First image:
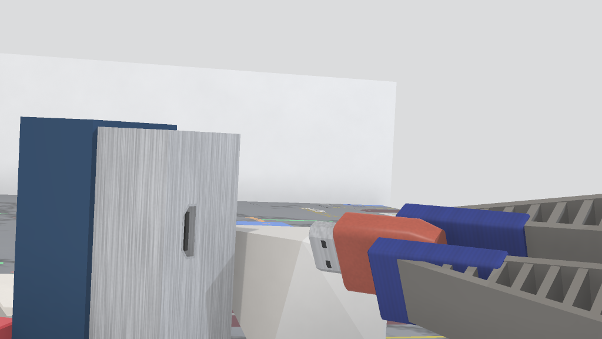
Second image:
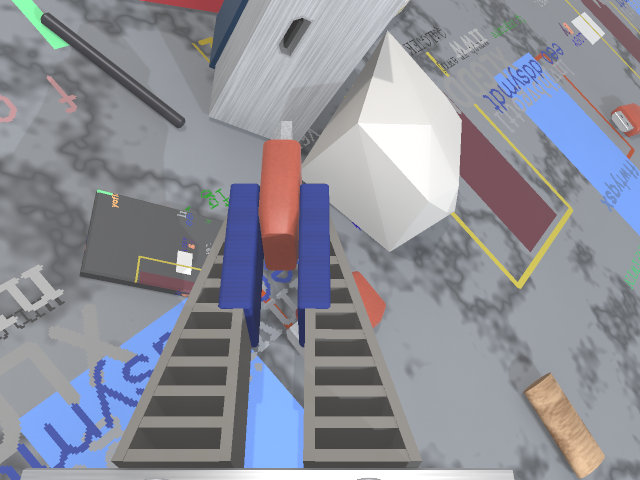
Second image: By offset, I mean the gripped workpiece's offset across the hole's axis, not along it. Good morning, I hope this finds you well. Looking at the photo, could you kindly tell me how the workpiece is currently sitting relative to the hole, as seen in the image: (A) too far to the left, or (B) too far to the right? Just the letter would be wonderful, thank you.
A

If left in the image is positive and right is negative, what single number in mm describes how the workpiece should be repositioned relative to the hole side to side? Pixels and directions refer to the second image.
-1.3 mm

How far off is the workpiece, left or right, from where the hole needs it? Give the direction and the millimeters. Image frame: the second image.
1.3 mm left

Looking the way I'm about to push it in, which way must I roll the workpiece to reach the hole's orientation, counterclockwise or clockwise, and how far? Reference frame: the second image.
Clockwise, 29°.
